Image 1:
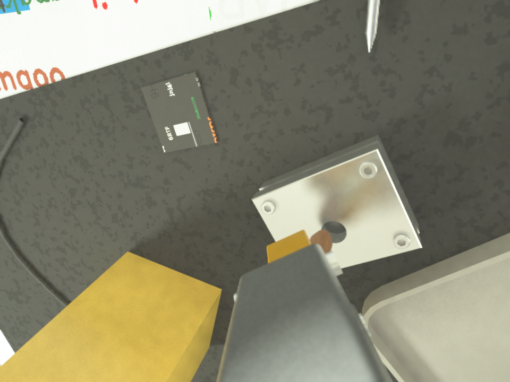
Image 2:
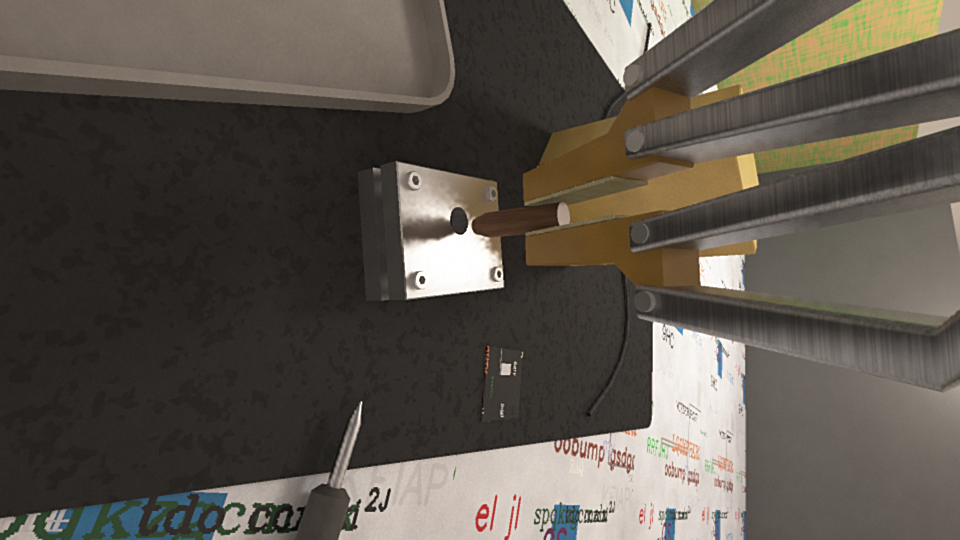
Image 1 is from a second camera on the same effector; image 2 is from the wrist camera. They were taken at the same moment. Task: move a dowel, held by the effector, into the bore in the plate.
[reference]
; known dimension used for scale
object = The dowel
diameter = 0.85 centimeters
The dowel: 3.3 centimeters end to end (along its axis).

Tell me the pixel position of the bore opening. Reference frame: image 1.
[333, 232]
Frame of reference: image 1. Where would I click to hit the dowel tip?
[323, 236]
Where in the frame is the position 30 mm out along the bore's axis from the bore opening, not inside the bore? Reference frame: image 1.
[322, 279]
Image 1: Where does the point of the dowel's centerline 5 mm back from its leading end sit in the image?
[320, 242]
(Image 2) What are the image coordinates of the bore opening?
[459, 221]
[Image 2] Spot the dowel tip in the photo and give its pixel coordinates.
[476, 226]
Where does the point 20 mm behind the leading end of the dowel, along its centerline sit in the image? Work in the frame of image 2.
[527, 220]
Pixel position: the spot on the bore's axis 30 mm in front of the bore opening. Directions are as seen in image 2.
[535, 209]
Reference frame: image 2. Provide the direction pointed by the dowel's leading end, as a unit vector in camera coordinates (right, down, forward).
[-0.81, 0.04, 0.58]
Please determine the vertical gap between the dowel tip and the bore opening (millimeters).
5.1
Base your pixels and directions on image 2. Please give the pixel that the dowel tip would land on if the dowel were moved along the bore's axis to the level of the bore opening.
[464, 228]
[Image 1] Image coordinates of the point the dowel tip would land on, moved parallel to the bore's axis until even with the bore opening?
[325, 229]
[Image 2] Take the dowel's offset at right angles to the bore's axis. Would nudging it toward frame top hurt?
No
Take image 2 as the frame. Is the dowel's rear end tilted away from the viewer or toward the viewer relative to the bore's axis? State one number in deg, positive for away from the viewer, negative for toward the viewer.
+1.0
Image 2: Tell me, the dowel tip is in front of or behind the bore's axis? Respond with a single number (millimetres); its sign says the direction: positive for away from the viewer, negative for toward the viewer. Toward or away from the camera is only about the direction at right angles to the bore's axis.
+2.3
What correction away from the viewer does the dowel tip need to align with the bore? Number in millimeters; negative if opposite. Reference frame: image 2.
-2.3
